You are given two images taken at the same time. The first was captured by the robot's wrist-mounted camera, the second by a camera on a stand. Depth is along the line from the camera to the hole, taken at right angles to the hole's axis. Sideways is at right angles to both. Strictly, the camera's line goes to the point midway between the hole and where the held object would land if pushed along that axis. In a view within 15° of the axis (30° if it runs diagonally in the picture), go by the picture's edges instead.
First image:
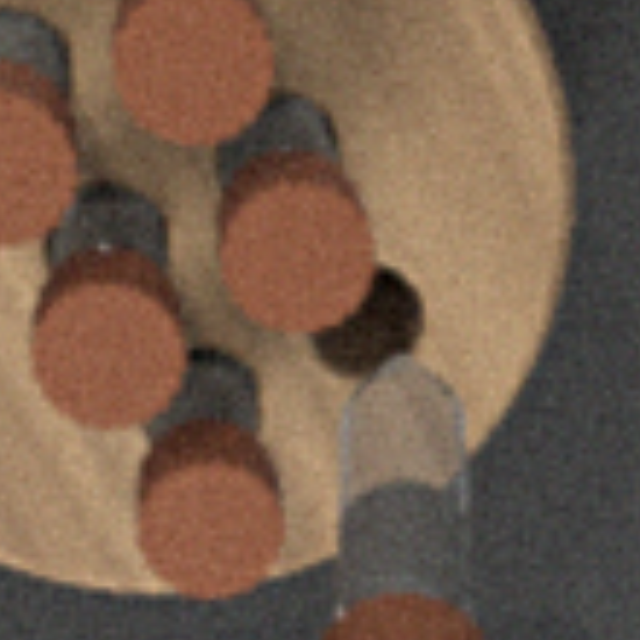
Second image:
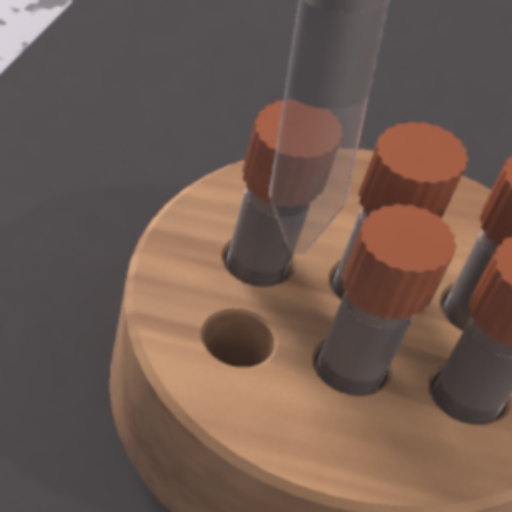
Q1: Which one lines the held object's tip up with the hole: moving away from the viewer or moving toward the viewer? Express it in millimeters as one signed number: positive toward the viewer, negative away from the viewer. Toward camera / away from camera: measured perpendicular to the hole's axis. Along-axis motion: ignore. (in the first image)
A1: -4.7
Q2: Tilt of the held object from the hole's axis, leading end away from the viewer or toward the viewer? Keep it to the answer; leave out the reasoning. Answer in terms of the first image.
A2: Toward
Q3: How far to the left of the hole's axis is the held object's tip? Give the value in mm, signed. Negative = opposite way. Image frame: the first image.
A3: -2.2
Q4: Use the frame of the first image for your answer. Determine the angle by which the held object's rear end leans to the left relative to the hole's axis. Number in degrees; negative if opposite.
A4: 7.6
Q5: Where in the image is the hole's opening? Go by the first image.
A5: [366, 321]
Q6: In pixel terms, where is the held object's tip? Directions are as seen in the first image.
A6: [403, 367]
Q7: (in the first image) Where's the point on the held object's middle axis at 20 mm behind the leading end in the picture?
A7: [403, 491]
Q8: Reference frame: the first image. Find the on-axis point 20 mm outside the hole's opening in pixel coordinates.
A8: [385, 395]
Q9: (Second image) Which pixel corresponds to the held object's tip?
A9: [298, 249]
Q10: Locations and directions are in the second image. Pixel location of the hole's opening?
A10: [239, 337]
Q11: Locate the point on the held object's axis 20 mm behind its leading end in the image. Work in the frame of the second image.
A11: [319, 130]
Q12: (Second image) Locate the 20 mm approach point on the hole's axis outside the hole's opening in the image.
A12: [264, 257]
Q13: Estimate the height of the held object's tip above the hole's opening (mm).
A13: 26.6
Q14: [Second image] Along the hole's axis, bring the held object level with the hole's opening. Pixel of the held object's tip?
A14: [260, 358]
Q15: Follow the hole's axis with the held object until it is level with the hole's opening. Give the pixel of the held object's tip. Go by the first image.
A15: [377, 270]
